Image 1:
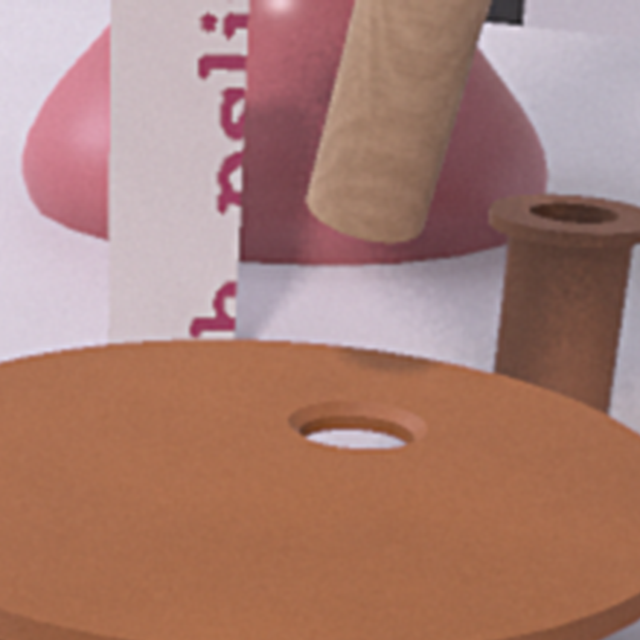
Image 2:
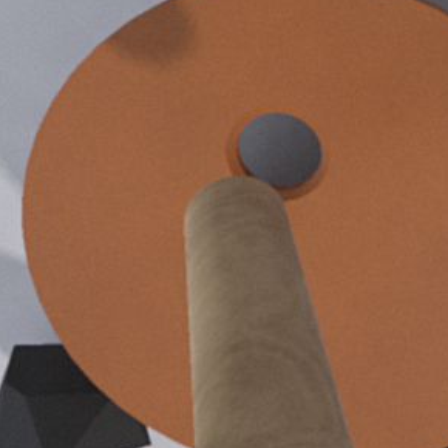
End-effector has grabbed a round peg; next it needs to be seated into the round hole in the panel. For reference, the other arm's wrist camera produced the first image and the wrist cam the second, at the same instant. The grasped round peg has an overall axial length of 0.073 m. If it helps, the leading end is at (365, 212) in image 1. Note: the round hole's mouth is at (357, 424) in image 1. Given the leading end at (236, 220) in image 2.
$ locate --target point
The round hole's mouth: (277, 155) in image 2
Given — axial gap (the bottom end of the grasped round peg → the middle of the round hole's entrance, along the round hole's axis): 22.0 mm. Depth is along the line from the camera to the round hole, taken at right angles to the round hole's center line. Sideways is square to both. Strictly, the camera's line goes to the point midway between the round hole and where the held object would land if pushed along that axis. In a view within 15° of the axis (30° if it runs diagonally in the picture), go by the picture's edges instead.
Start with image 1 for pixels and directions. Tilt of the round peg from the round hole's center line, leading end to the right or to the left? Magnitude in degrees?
Left, 10 degrees
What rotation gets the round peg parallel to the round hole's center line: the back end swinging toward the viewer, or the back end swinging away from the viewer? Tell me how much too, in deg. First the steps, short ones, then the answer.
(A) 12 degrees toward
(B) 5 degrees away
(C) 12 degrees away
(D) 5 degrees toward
If it were straight, the round peg would be seen about 77° from end-on
It's seen about 65° from end-on
Its back end leans 77 - 65 = 12° toward the viewer, so its leading end points away from the viewer
Answer: C
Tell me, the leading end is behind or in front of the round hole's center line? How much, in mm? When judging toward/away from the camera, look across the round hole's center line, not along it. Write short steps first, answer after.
Image 1: leading end at (365, 212), round hole at (357, 424)
Image 2: leading end at (236, 220), round hole at (277, 155)
Let g be the gap along the axis, d the offset away from image 1's camera, and s the offset to the right in image 1
s ≈ -0.9 mm
In image 1 it looks 21.0 mm out along the axis: 0.94 g + 0.33 d = 21.0
In image 2 it looks -0.8 mm across the axis (right is positive): -0.97 d + 0.24 s = -0.8
Solving: g = 22.1 mm, d = 0.6 mm
Answer: Behind, 0.6 mm
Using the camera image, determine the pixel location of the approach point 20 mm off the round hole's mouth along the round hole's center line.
(372, 233)
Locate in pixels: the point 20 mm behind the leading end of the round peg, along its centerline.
(419, 15)
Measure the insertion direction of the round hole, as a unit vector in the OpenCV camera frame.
[-0.04, 0.88, 0.47]
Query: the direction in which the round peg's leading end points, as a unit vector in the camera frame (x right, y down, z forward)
[-0.19, 0.73, 0.65]
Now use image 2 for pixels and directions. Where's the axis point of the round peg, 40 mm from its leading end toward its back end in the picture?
(268, 413)
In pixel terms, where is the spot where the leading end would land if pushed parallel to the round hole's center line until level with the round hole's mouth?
(270, 156)
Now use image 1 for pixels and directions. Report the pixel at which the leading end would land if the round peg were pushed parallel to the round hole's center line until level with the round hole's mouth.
(349, 421)
